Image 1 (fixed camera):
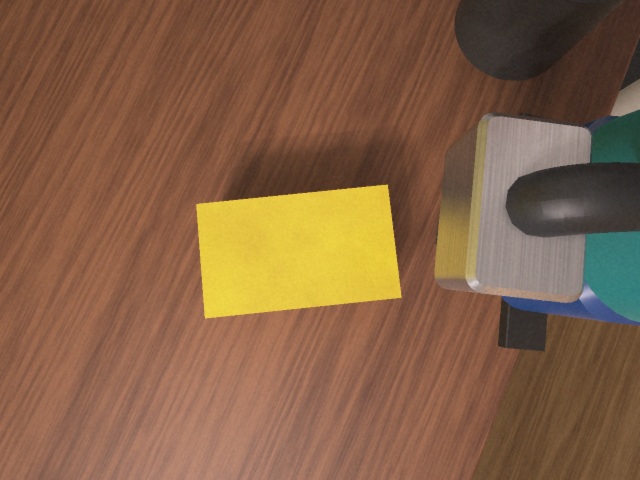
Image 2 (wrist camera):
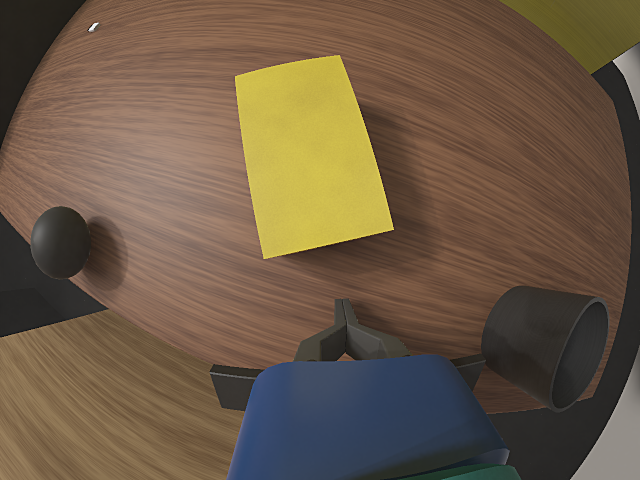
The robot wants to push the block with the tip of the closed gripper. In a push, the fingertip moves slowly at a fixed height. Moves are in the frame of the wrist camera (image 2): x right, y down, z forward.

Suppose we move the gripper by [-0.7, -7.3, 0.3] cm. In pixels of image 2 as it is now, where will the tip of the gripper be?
[331, 197]

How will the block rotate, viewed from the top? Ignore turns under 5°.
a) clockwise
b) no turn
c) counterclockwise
c

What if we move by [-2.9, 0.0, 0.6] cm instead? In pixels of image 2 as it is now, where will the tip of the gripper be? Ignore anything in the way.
[296, 309]

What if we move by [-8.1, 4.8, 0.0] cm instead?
[225, 370]

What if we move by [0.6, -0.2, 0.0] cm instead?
[351, 309]

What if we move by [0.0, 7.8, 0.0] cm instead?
[338, 409]

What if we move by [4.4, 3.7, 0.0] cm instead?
[402, 359]
